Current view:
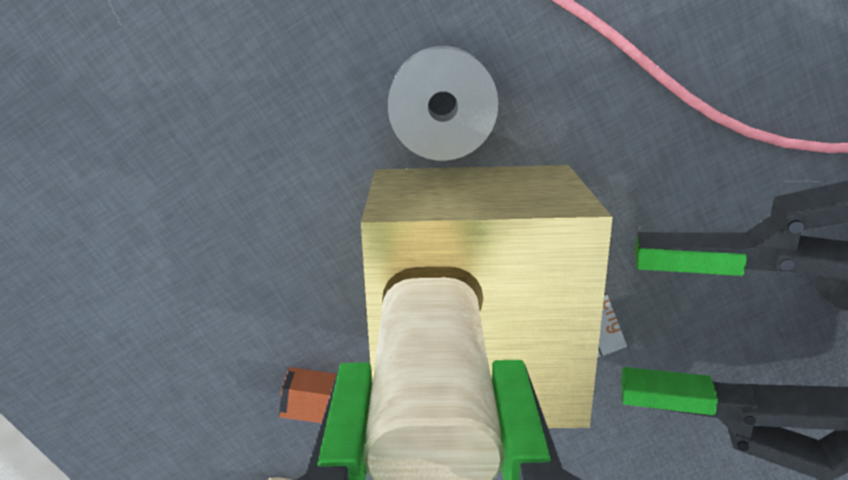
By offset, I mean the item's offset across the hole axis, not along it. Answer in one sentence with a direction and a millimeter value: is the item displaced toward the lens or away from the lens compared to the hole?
It is displaced 0.7 mm away from the lens.
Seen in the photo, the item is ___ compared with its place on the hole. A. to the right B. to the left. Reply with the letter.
B
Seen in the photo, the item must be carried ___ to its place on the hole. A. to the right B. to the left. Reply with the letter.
A
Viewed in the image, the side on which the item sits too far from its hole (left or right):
Left
